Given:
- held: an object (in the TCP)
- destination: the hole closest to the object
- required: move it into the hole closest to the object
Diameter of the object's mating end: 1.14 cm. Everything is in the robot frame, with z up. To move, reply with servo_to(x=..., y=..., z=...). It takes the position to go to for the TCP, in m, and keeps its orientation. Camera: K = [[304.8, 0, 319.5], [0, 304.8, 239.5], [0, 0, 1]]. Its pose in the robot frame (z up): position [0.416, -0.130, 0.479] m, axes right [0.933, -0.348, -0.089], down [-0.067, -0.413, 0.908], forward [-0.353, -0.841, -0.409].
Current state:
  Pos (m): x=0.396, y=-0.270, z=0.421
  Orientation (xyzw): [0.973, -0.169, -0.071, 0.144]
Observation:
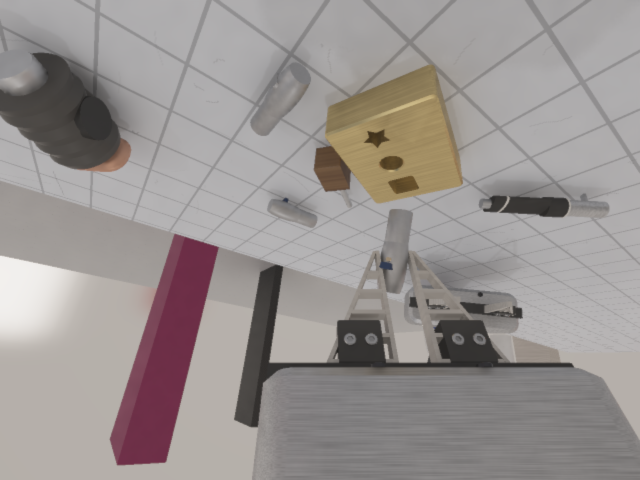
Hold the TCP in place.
servo_to(x=0.396, y=-0.270, z=0.421)
